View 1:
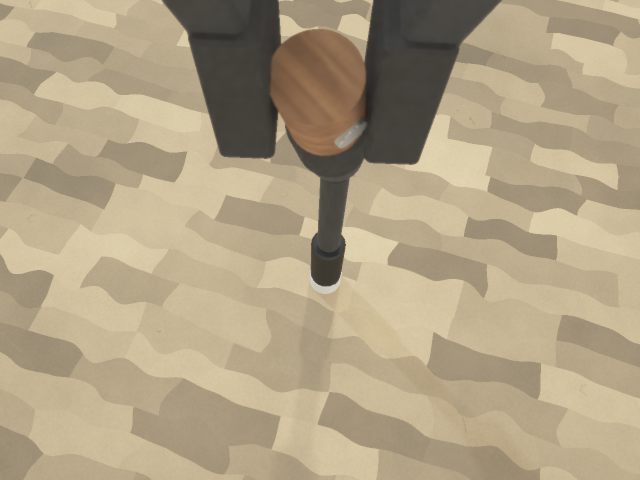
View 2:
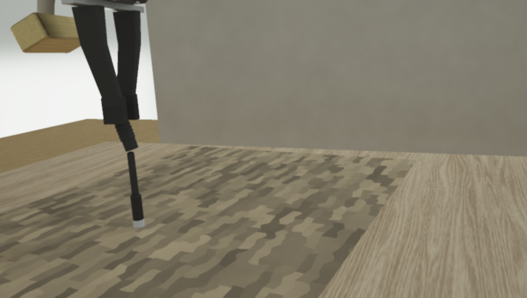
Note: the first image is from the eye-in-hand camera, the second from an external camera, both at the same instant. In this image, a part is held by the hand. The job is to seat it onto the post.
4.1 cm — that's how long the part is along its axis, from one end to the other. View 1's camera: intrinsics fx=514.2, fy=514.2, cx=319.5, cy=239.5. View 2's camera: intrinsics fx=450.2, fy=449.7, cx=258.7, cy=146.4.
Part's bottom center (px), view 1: (335, 154)
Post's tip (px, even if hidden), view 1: (335, 167)
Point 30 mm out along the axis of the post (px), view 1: (345, 64)
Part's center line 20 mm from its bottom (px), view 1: (328, 125)
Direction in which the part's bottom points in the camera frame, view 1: [0.09, 0.07, 0.99]
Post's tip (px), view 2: (130, 151)
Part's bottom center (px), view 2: (132, 149)
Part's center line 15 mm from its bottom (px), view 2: (126, 133)
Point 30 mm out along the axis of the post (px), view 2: (126, 118)
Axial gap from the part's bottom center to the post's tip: 2 mm
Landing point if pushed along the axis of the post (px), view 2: (132, 151)
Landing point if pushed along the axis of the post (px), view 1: (334, 159)
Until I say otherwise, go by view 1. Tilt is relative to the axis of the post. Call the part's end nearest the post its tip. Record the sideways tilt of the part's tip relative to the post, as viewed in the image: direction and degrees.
Right, 4.6°
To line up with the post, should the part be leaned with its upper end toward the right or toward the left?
Its upper end should be leaned toward the right.
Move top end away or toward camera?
away
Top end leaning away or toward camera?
toward
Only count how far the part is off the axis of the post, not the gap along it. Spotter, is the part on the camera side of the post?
No
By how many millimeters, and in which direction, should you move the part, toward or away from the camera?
2 mm toward the camera
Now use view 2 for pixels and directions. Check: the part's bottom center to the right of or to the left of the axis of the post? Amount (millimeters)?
Right, 2 mm
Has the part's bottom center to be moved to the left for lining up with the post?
Yes
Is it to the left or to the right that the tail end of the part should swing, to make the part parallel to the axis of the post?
Right
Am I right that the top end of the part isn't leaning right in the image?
Yes
